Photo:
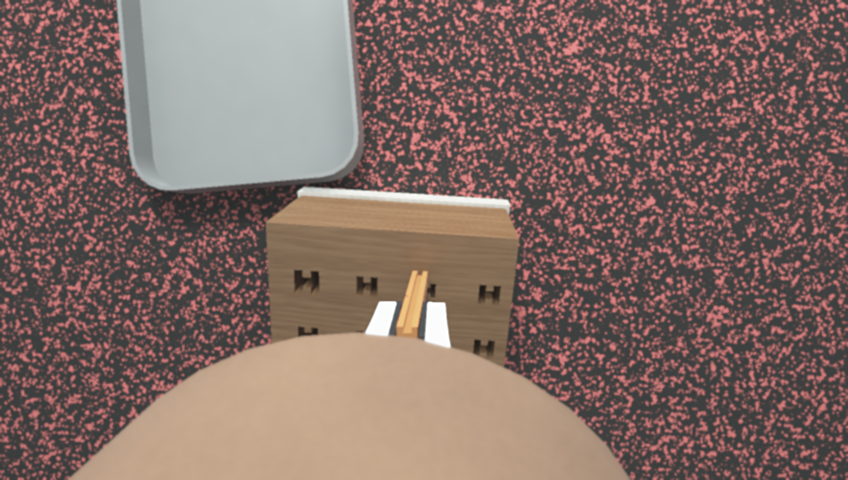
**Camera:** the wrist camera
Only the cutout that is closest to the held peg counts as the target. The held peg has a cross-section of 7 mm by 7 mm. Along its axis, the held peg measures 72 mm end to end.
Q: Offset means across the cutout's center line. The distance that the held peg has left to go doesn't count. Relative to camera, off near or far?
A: Near
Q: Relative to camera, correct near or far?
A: Far
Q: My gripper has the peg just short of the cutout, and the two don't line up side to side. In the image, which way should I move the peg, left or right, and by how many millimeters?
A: Right, 4.5 mm
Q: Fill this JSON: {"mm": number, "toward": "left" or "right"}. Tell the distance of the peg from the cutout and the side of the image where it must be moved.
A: {"mm": 4.5, "toward": "right"}
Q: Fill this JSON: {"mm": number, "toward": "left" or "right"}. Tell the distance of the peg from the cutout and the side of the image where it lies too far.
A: {"mm": 4.5, "toward": "left"}
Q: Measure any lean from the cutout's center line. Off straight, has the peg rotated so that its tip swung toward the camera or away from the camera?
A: Away from the camera
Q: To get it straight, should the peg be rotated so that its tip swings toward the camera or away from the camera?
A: Toward the camera
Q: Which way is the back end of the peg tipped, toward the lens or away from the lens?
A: Toward the lens
